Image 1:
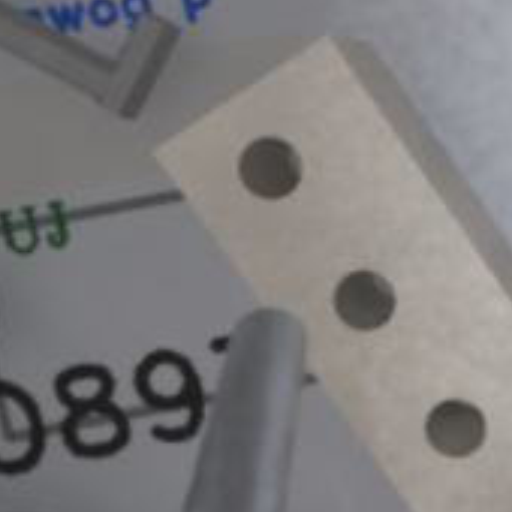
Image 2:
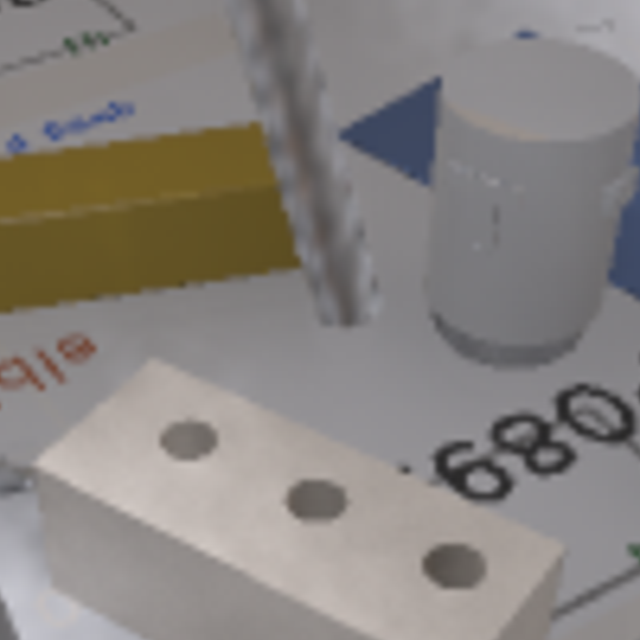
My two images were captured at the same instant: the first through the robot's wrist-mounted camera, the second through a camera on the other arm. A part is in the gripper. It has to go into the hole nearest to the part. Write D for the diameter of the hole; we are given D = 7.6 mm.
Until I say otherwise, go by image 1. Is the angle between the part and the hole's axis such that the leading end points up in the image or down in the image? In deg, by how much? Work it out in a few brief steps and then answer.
Leading end at [270, 338]
20 mm back along its center line: [247, 451]
If it were straight, that would be at [192, 397]
The difference has a component of 58.1 px down in the image
At about 12.29 px/mm, that's 58.1 / 12.29 = 4.7 mm
Its rear end leans asin(4.7 / 20) = 14° that way, so its leading end points up in the image
Answer: 14 degrees up

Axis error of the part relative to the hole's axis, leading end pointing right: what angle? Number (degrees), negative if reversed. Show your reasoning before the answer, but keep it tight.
Leading end at [270, 338]
20 mm back along its center line: [247, 451]
If it were straight, that would be at [192, 397]
The difference has a component of 48.8 px right
At about 12.87 px/mm, that's 48.8 / 12.87 = 3.8 mm
Its rear end leans asin(3.8 / 20) = 11° that way, so its leading end points left
Answer: -11

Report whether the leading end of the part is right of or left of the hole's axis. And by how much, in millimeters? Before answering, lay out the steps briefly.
Leading end at [270, 338], hole at [364, 300]
Gap along the axis ≈ 29.3 mm
Pushed straight in, it lands at [344, 282]
Its miss has a component of 20.0 px left
Scale that way ≈ 8.29 px/mm
Offset = 20.0 / 8.29 = 2.4 mm
Answer: 2.4 mm left

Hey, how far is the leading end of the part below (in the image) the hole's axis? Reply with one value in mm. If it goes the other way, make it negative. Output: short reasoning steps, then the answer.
Leading end at [270, 338], hole at [364, 300]
Gap along the axis ≈ 29.3 mm
Pushed straight in, it lands at [344, 282]
Its miss has a component of 18.6 px up in the image
Scale that way ≈ 8.07 px/mm
Offset = 18.6 / 8.07 = 2.3 mm
Answer: -2.3

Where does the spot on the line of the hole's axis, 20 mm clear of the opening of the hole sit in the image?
[322, 338]

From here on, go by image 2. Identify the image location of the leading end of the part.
[350, 314]

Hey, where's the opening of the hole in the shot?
[316, 500]

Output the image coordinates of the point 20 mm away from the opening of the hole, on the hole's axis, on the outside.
[319, 374]

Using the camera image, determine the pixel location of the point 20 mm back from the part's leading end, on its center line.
[303, 143]

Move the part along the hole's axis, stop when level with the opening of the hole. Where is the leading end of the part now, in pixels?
[342, 507]

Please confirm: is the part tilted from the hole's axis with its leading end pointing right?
yes

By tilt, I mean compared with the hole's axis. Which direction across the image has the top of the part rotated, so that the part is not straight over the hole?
Left
